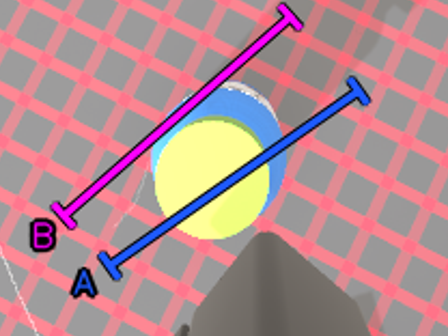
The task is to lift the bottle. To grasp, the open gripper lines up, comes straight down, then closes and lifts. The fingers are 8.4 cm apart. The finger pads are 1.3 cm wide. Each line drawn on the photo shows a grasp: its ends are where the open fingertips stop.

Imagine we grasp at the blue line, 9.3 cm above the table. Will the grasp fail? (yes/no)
no
